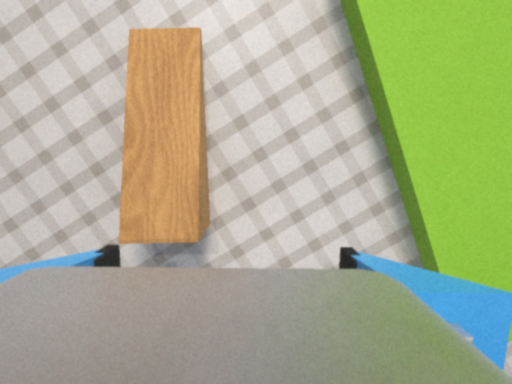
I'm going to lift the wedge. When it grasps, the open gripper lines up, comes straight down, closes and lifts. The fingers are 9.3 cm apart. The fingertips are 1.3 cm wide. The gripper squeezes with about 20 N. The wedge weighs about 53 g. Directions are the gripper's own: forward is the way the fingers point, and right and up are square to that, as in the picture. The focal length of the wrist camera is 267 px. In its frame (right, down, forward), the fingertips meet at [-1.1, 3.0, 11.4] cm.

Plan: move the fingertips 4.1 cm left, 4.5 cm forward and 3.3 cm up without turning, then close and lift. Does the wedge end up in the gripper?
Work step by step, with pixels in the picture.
Open fingertips: [84, 175] and [246, 176]
Their height above the table: 1.0 cm
Way in: clear.
The fingers overlap it by 1.9 cm from their tips.
Width at the pads: 3.9 cm
Once gripped, the pads press on it head-on.
Weight: about 53 g
Center of mass: [168, 159], 1.0 cm horizontally from the middle of where it's gripped
The pads can hold that.
Answer: Yes
